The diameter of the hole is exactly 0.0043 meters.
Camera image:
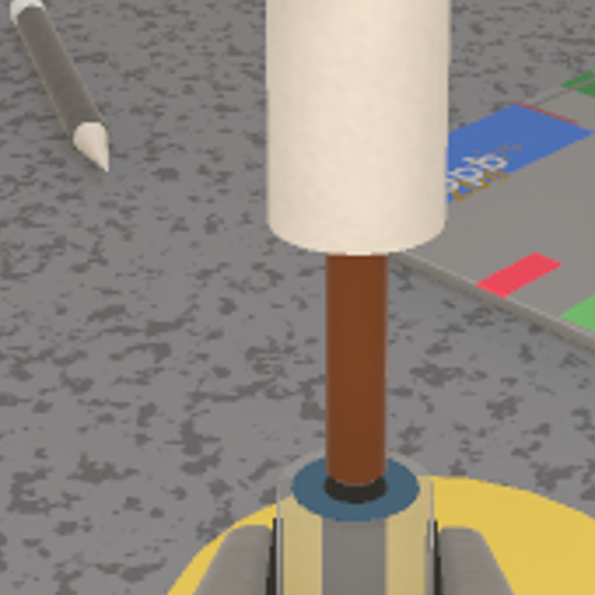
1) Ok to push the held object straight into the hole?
Yes. It's lined up and straight, so guide it straight in.
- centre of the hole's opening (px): (355, 486)
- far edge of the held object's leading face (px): (355, 463)
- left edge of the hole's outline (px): (322, 486)
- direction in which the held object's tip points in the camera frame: [-0.01, 0.95, 0.31]
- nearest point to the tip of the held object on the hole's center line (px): (355, 475)
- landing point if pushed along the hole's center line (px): (355, 486)
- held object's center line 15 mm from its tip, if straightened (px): (357, 262)
